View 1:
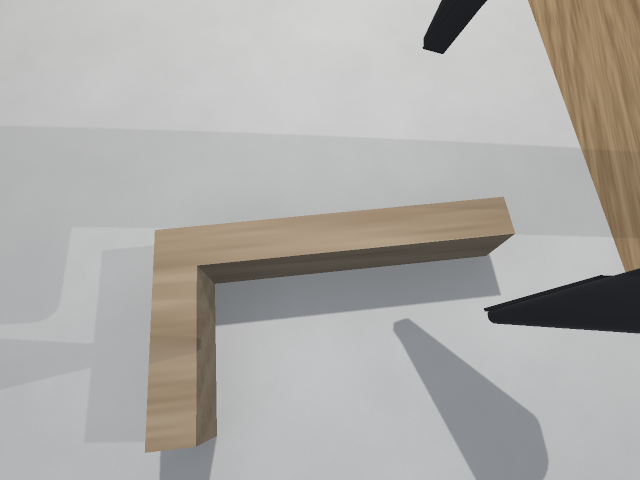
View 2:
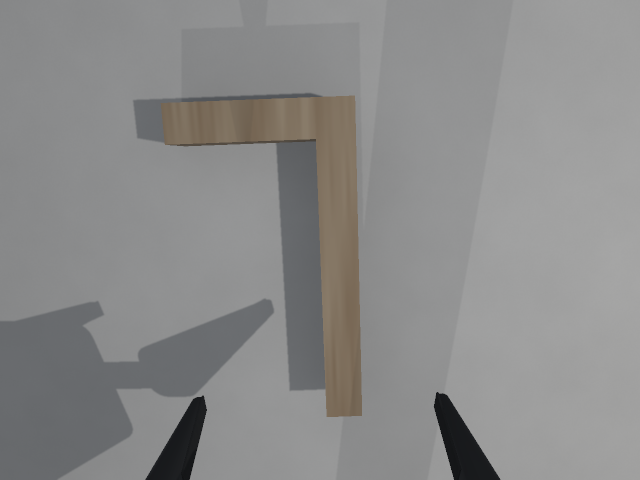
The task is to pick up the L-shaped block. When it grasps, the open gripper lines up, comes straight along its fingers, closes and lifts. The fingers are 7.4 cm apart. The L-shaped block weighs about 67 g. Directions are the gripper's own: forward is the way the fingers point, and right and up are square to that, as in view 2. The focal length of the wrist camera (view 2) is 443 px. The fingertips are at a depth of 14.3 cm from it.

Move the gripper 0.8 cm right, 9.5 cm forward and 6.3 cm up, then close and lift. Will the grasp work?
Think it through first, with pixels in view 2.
Open fingertips: [249, 125] and [419, 123]
Their height above the table: 2.7 cm
Way in: a finger hits the L-shaped block at [247, 135].
Answer: No.
